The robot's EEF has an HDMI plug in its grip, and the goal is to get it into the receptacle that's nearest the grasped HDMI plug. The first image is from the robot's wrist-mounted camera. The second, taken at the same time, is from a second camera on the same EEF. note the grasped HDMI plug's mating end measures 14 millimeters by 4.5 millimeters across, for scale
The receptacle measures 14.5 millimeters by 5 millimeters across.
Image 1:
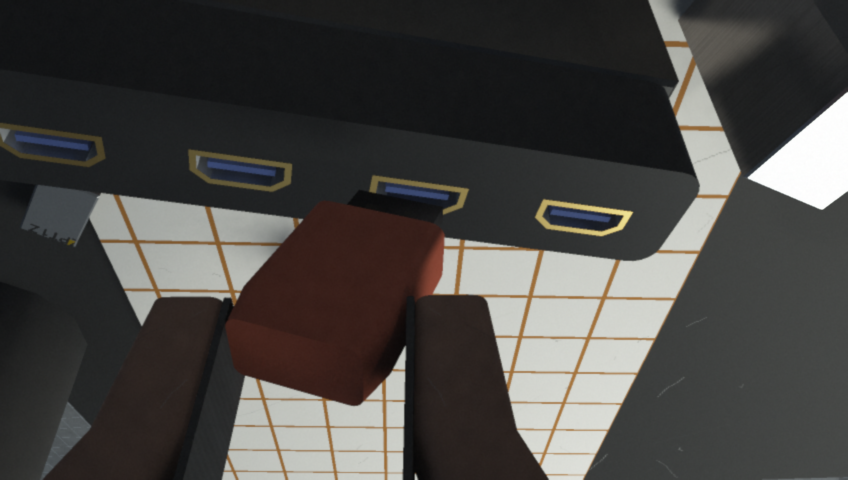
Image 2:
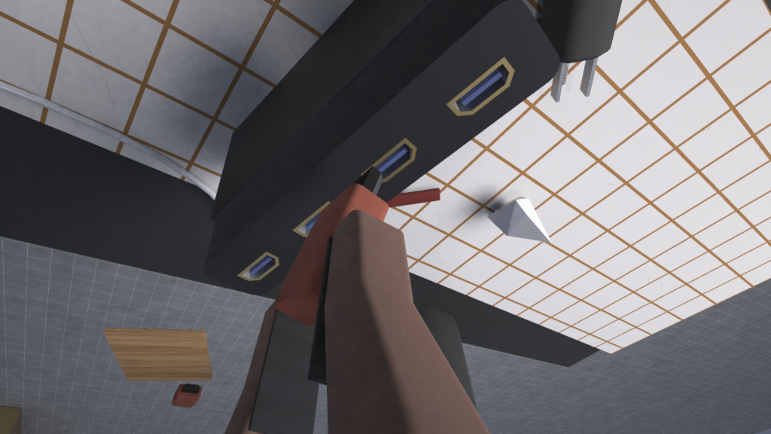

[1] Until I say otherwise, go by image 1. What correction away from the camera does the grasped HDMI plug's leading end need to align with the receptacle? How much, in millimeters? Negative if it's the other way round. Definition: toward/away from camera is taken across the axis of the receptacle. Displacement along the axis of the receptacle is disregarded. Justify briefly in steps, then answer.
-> Image 1: tip at (400, 209), receptacle at (417, 196)
Image 2: tip at (365, 183), receptacle at (391, 164)
Let g be the gap along the axis, d the offset away from image 1's camera, and s the offset to the right in image 1
s ≈ -2.7 mm
In image 1 it looks 2.1 mm out along the axis: 0.72 g + 0.69 d + 0.01 s = 2.1
In image 2 it looks -7.2 mm across the axis (right is positive): 0.71 d + 0.71 s = -7.2
Solving: g = 10.1 mm, d = -7.4 mm
Answer: 7.4
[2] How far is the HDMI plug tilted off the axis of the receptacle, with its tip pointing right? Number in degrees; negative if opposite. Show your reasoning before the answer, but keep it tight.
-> Tip at (400, 209)
30 mm back along its center line: (318, 328)
If it were straight, that would be at (396, 377)
The difference has a component of 76.8 px left
At about 7.84 px/mm, that's 76.8 / 7.84 = 9.8 mm
Its tail end leans asin(9.8 / 30) = 19° that way, so its tip points right
Answer: 19
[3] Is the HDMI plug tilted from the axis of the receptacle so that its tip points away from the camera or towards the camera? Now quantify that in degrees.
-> Away, 15 deg
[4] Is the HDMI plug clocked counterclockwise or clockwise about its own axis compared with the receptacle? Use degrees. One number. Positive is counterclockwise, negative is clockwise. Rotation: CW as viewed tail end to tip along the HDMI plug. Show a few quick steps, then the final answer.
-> Across its tip, its midline runs from (359, 200) to (443, 218)
Matched to the receptacle, that would run from (360, 193) to (441, 225)
So it's rolled about 12° counterclockwise
Answer: 12
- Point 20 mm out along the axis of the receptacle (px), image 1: (416, 288)
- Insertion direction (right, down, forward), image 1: [0.00, -0.76, 0.65]
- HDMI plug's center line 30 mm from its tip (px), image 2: (318, 282)
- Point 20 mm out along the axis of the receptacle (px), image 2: (399, 215)
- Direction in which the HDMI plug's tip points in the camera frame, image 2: [0.31, -0.76, 0.57]
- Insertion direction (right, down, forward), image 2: [-0.10, -0.72, 0.68]
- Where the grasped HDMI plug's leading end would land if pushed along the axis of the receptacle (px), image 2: (363, 158)
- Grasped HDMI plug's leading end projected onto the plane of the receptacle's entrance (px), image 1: (402, 165)
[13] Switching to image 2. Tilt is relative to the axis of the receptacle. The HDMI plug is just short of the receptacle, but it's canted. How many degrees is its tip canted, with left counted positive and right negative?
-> -24°
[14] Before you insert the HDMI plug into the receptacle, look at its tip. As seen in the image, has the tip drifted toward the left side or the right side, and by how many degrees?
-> The right side, 24 degrees
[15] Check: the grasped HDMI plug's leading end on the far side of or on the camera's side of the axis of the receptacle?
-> Camera's side
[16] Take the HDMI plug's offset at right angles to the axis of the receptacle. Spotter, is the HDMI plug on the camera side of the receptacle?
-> Yes
